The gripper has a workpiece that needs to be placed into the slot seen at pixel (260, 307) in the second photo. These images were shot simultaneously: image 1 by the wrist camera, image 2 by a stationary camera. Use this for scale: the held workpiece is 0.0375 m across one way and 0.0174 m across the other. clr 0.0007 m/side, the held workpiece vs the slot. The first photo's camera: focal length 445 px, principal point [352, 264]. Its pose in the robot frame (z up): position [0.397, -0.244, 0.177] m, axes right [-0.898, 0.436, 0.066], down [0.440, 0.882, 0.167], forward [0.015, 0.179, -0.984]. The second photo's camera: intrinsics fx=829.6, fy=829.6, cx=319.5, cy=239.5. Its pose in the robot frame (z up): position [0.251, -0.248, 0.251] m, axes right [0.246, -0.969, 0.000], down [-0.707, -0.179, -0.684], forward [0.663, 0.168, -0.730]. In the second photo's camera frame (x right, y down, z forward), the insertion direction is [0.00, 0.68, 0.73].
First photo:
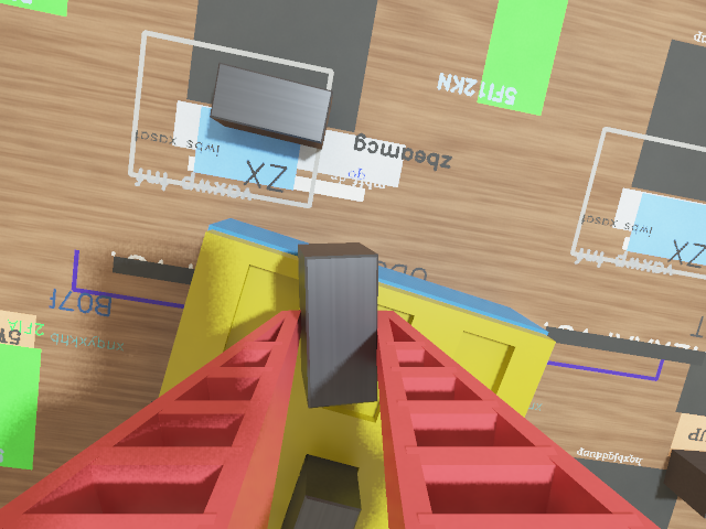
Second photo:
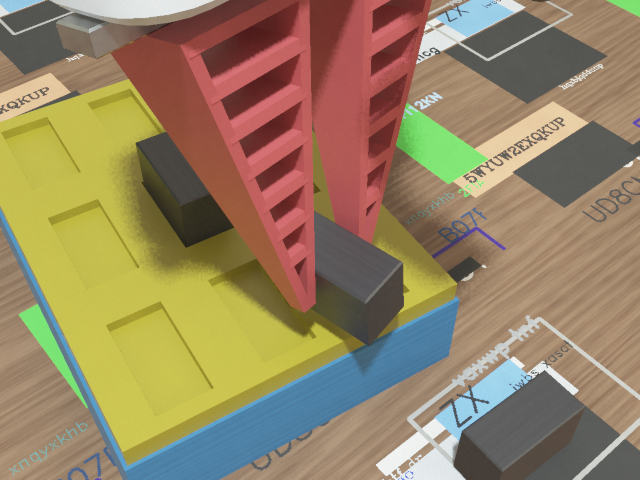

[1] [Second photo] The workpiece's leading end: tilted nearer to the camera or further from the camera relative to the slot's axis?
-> further
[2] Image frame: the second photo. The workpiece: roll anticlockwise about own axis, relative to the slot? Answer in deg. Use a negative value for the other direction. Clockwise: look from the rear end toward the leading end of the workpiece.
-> 18.8
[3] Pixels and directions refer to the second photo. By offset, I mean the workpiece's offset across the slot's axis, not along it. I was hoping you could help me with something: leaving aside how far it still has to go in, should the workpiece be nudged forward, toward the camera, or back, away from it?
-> back
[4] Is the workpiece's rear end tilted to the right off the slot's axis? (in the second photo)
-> no
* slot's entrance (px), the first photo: [367, 362]
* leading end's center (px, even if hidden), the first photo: [329, 307]
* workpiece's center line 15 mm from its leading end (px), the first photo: [337, 322]
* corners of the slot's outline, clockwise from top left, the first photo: [359, 298], [414, 315], [375, 423], [321, 408]
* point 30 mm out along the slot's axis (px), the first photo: [379, 406]
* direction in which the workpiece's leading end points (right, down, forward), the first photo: [-0.19, -0.17, 0.97]
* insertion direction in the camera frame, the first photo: [-0.07, -0.17, 0.98]
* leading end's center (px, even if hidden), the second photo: [338, 296]
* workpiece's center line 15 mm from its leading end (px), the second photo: [334, 268]
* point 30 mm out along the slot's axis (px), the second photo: [255, 244]
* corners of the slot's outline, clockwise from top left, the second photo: [207, 280], [257, 258], [316, 337], [264, 363]
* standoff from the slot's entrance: 11 mm
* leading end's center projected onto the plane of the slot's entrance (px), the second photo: [337, 319]
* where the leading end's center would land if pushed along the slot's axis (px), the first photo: [328, 297]
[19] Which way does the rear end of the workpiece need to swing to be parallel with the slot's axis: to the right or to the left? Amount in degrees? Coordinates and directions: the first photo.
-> 6.9° left
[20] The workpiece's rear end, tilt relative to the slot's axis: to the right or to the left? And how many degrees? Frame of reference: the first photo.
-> 6.9° right
